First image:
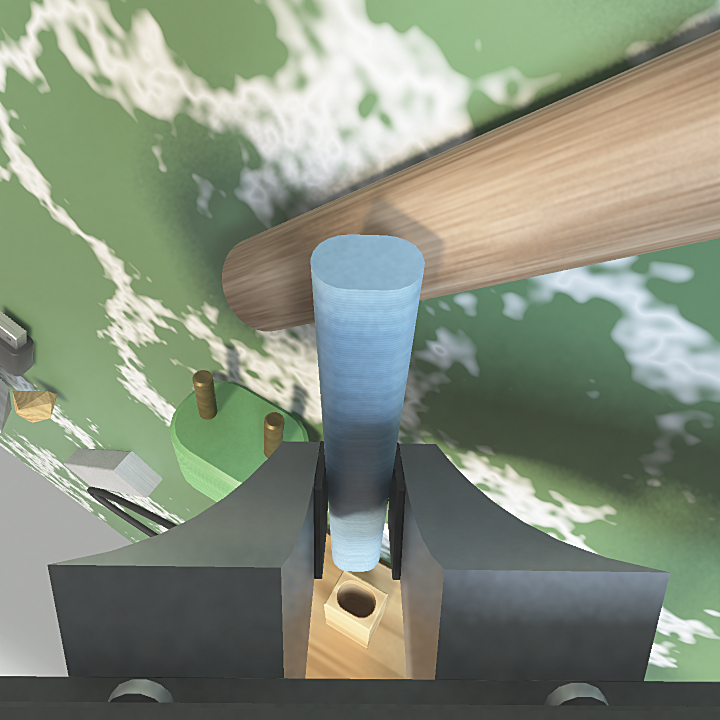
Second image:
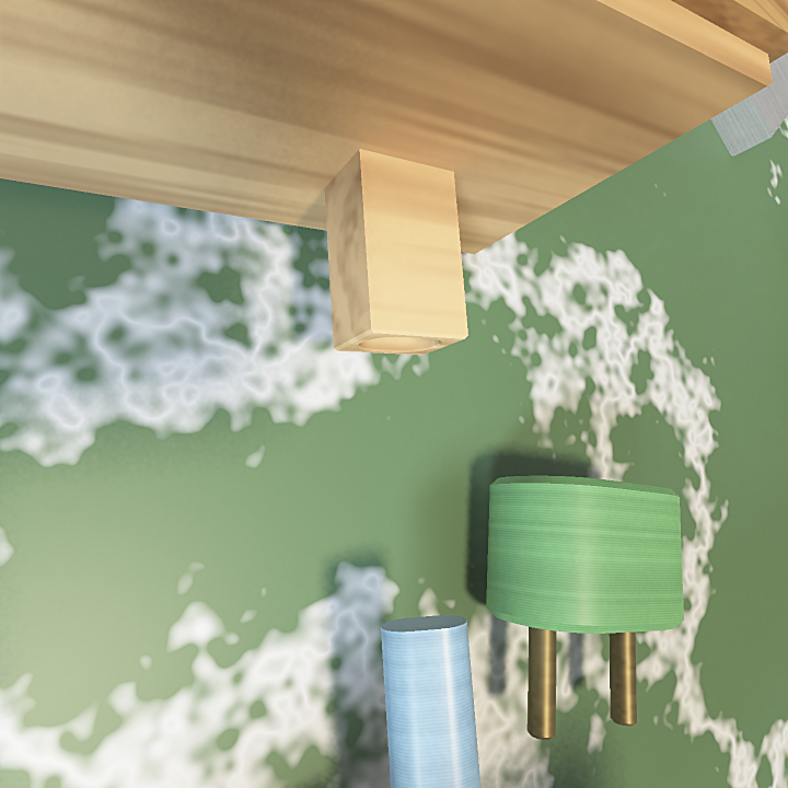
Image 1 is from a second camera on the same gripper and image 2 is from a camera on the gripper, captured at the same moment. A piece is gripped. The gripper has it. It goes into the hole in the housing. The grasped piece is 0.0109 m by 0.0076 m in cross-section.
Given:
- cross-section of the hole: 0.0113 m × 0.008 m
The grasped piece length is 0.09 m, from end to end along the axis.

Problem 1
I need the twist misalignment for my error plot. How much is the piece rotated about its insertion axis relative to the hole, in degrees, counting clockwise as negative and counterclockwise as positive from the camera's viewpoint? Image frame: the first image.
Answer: 28°

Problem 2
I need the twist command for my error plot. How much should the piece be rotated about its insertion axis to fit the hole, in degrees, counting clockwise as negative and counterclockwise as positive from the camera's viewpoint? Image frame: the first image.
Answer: -28°
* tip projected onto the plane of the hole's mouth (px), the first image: (354,596)

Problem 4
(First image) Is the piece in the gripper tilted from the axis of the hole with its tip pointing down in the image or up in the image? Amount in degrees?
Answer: up, 1 degree
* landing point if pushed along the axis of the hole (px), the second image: (403,345)
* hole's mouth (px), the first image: (356,598)
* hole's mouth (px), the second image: (400,345)
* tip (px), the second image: (424,623)
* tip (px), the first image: (356,554)
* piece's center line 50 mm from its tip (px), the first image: (360,452)
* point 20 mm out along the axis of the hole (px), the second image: (411,497)
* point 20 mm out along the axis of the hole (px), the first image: (357,577)
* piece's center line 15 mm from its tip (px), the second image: (433,751)
